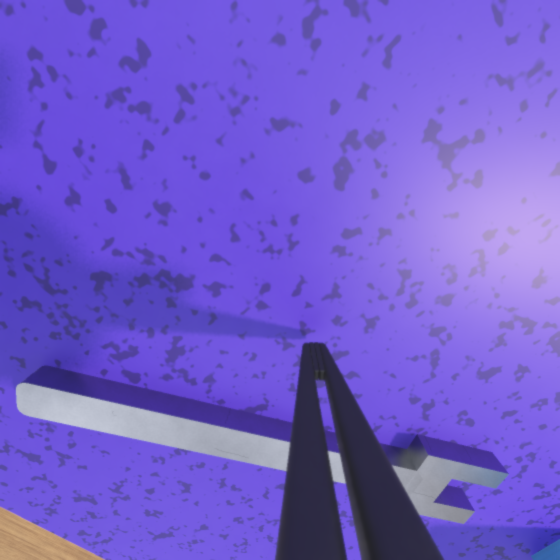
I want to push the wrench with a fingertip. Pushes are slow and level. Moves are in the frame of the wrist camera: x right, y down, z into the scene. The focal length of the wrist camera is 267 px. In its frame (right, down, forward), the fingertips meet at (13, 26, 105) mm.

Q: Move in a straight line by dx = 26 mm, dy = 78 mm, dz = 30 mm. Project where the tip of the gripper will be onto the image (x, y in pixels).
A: (357, 486)

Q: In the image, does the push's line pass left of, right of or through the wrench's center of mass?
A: Right of it

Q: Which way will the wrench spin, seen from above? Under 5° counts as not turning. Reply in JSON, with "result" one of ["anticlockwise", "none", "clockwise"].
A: {"result": "clockwise"}
